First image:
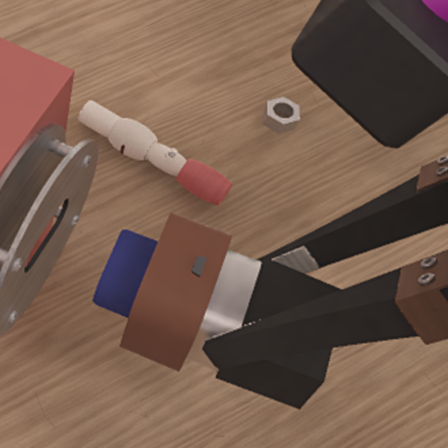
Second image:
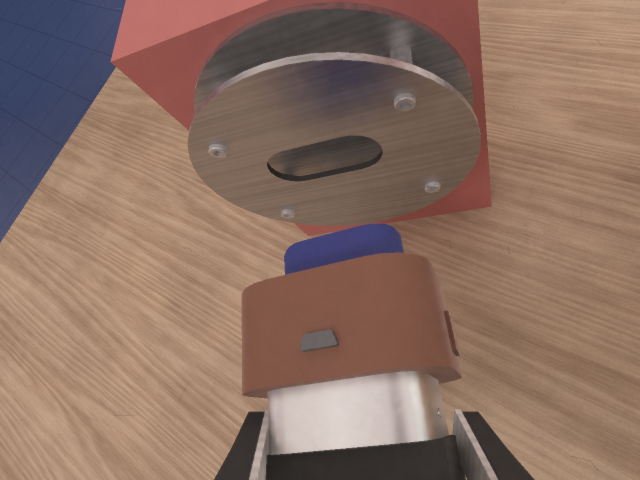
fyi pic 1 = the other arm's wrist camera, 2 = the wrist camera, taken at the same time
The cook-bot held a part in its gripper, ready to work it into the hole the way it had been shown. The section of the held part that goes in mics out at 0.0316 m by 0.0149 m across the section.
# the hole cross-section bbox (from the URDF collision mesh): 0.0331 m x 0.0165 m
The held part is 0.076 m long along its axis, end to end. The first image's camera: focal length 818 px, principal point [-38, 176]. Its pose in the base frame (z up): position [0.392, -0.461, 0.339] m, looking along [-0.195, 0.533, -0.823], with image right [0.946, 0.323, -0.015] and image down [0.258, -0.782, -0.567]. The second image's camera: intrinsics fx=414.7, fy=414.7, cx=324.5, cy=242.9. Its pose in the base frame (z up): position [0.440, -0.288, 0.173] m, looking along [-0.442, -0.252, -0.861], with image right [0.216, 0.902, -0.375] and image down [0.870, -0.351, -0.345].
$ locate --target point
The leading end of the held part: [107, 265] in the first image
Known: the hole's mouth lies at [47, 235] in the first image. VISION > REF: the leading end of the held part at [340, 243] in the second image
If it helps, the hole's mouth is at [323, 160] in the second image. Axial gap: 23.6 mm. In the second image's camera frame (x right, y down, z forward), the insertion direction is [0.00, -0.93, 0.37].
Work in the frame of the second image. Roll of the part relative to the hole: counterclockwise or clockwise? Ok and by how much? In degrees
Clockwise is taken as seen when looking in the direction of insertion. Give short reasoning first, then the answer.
Across its tip, its midline runs from [289, 256] to [395, 229]
Matched to the hole, that would run from [290, 256] to [395, 229]
So it's rolled about 0°
So: 0 degrees

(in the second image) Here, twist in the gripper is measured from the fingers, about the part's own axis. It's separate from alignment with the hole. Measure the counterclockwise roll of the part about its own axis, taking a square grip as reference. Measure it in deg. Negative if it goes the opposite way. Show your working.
Across its tip, its midline runs from [289, 256] to [395, 229]
Square in the fingers, that would run from [284, 248] to [396, 238]
So it's rolled about 22° counterclockwise
So: 22

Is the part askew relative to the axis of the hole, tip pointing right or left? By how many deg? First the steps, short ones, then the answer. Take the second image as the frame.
Tip at [340, 243]
50 mm back along its center line: [365, 456]
If it were straight, that would be at [343, 456]
The difference has a component of 21.5 px right
At about 4.65 px/mm, that's 21.5 / 4.65 = 4.6 mm
Its rear end leans asin(4.6 / 50) = 5° that way, so its tip points left
So: Left, 5 degrees

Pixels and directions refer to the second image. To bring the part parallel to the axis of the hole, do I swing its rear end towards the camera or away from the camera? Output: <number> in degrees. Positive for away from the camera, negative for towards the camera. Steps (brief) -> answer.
If it were straight, the part would be seen about 68° from end-on
It's seen about 65° from end-on
Its rear end leans 68 - 65 = 3° towards the camera, so its tip points away from the camera
So: 3
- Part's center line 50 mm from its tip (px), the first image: [245, 319]
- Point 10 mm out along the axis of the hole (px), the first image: [71, 247]
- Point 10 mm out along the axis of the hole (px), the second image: [323, 192]
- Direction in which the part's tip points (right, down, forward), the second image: [-0.09, -0.90, 0.42]
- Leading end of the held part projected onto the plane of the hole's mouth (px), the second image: [339, 166]
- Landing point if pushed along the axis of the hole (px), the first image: [50, 235]
